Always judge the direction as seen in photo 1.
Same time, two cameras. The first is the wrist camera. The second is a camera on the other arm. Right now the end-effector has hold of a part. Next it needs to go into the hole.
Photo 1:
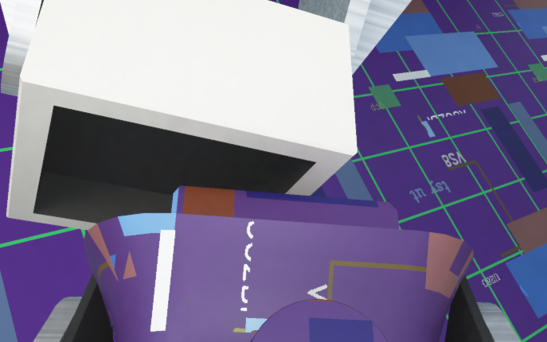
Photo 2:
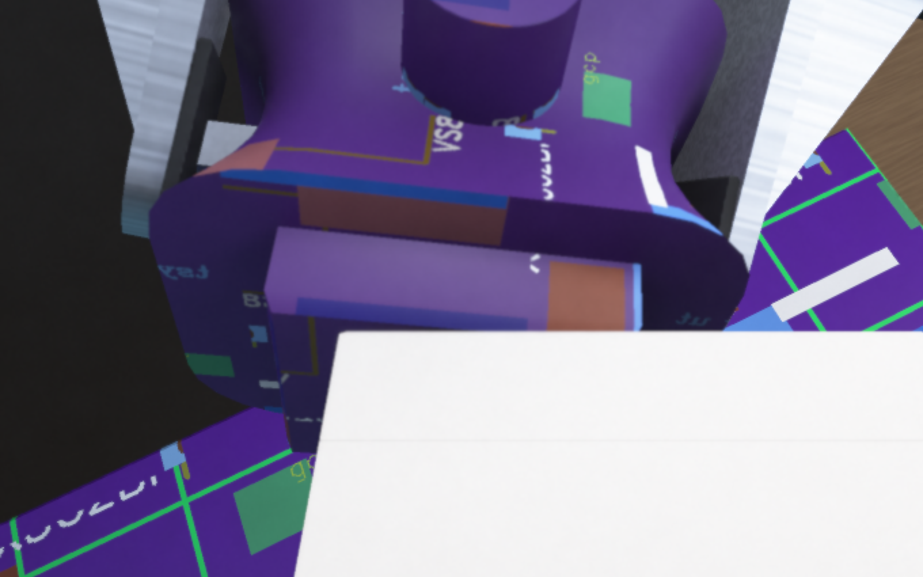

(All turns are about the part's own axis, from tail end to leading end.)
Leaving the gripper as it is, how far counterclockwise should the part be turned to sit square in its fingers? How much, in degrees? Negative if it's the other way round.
10
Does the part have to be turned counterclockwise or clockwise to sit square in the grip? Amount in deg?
Counterclockwise, 10°
